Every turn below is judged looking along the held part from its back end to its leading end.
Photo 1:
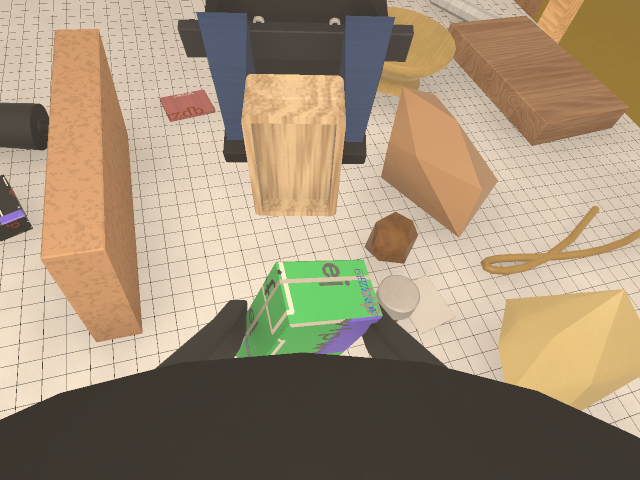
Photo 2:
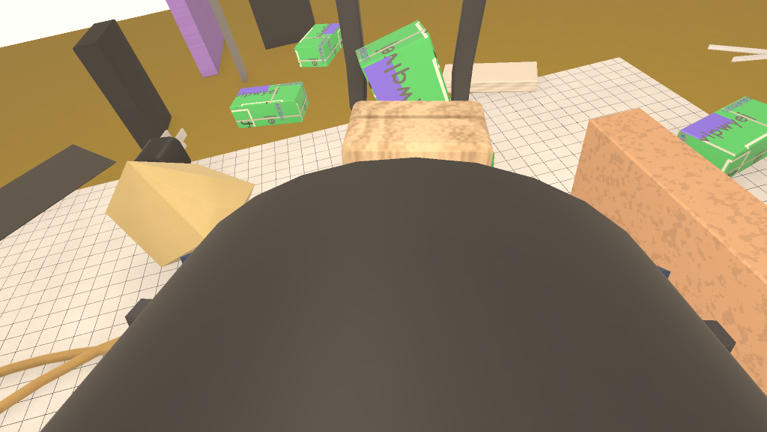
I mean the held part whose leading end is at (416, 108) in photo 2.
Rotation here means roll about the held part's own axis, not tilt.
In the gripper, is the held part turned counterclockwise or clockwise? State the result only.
clockwise
